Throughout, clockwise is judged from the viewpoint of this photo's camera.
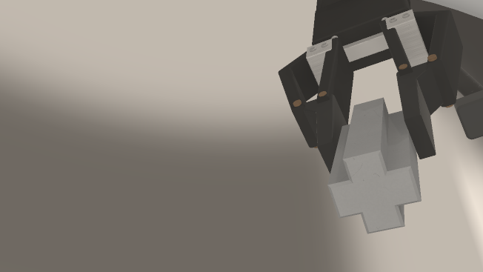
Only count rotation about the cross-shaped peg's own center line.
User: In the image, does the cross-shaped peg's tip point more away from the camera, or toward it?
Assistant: Toward
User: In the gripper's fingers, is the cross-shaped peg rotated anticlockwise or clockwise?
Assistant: Clockwise
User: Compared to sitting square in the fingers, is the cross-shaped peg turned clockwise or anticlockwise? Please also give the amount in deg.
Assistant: 3° clockwise
